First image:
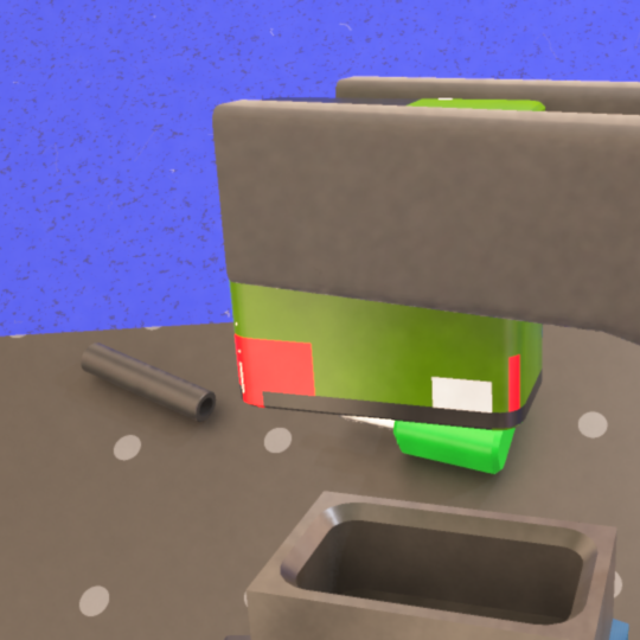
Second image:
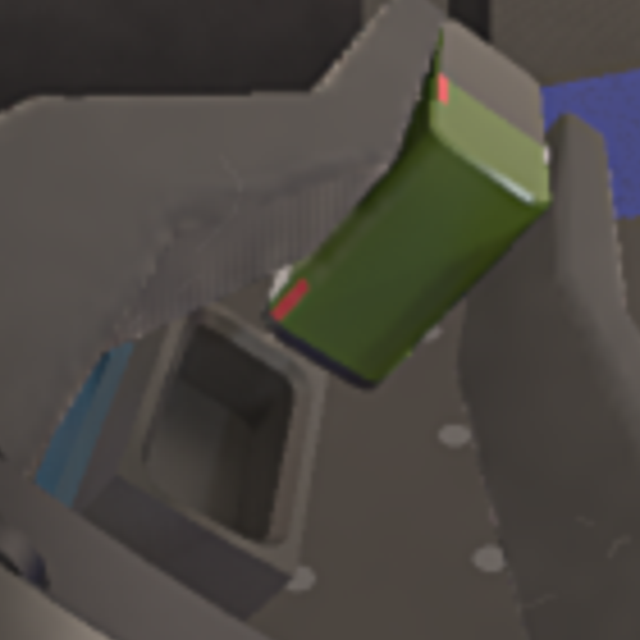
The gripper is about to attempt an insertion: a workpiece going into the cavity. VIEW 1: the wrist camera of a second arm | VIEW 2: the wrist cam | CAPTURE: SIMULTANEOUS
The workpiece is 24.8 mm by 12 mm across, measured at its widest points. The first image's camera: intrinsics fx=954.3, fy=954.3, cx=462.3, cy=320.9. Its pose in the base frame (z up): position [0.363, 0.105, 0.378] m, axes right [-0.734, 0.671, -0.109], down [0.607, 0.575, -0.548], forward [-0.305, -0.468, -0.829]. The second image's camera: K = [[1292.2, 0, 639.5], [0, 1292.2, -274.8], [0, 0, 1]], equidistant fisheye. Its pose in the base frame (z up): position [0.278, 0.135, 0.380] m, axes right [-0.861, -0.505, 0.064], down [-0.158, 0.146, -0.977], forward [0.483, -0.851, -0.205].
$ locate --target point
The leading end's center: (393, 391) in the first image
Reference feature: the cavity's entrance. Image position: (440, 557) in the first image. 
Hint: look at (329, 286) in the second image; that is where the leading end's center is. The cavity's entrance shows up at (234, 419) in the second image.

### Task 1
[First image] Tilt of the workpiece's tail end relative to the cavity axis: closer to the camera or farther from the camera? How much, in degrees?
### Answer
0.3° closer

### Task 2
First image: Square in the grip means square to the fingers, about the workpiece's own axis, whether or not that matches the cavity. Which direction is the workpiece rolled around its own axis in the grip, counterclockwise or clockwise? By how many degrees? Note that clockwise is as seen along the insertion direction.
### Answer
5.4° counterclockwise

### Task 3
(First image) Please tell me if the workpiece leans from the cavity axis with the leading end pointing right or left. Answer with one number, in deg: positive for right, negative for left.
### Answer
0.2

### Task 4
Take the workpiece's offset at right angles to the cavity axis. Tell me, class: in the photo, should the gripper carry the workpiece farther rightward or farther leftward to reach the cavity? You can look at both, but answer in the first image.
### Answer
It should carry it farther rightward.

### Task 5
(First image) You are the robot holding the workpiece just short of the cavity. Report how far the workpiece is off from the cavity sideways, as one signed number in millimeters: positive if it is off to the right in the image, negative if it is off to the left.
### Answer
-3.7 mm

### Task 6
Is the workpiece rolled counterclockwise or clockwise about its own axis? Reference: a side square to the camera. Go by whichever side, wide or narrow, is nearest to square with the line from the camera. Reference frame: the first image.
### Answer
Clockwise
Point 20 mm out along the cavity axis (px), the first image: (435, 357)
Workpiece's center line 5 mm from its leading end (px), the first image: (391, 337)
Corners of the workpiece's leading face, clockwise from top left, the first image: (232, 406), (291, 355), (546, 376), (519, 435)
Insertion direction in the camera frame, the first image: [0.01, 0.94, 0.33]
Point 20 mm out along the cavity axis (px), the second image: (354, 292)
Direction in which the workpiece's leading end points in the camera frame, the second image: [-0.64, 0.77, 0.05]
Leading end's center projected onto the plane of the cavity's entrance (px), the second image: (231, 391)
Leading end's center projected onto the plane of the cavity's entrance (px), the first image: (400, 557)

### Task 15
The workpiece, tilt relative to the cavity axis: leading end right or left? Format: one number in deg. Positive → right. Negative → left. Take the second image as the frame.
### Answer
0.3
